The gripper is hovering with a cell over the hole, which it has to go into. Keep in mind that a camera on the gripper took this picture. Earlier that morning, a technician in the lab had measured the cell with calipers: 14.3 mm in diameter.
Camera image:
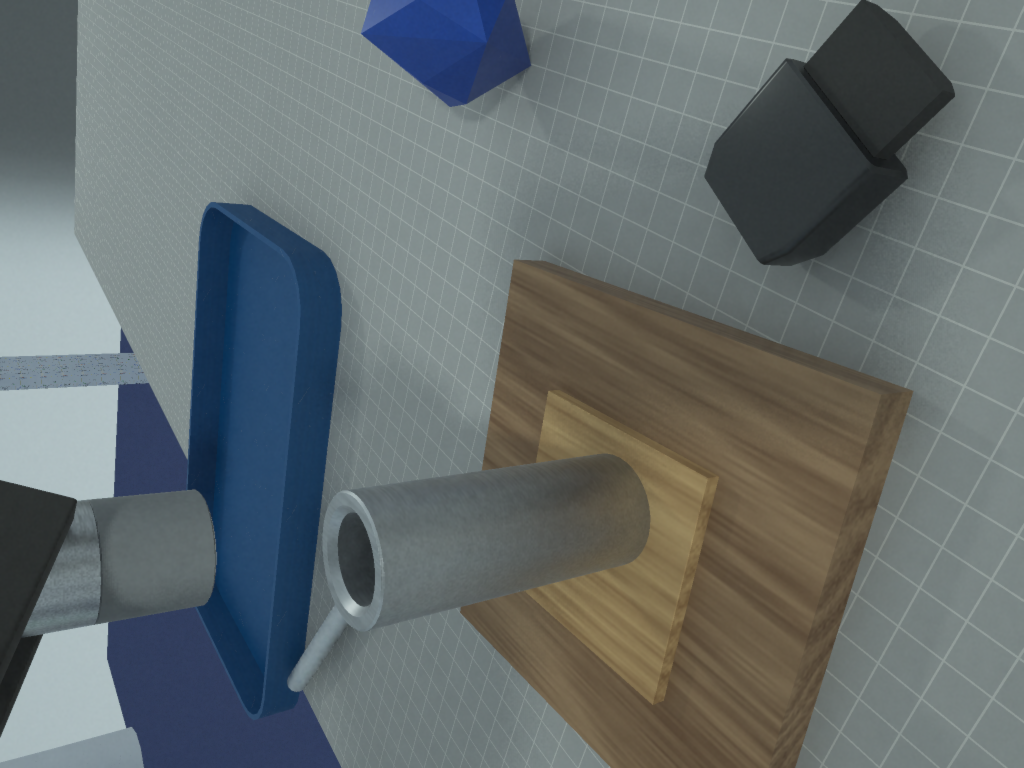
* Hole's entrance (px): [349, 560]
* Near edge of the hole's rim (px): [369, 557]
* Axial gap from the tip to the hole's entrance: 3.26 cm

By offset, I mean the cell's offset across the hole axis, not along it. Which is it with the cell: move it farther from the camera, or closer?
Move it farther from the camera, 30.5 mm.

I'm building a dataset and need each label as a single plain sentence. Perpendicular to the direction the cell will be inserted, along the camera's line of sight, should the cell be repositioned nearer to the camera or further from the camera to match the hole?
It should be repositioned further from the camera.

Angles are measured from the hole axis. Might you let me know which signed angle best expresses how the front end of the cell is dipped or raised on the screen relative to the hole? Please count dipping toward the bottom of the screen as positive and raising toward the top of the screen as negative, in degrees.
+2°
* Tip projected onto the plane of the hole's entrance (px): [427, 508]
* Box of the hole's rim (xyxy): [330, 513, 371, 608]
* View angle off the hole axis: 67°
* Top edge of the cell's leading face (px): [195, 489]
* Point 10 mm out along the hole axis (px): [295, 571]

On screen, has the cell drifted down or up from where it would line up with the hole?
Up
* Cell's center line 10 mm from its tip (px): [112, 558]
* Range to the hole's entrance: 15.0 cm
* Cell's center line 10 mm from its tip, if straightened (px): [112, 561]

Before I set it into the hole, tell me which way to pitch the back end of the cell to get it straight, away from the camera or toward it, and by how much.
Away from the camera by 2°

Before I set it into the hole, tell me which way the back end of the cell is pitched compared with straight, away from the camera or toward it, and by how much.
Toward the camera by 2°
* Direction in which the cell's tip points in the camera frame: [0.79, -0.02, 0.61]
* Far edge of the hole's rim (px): [331, 563]
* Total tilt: 2°
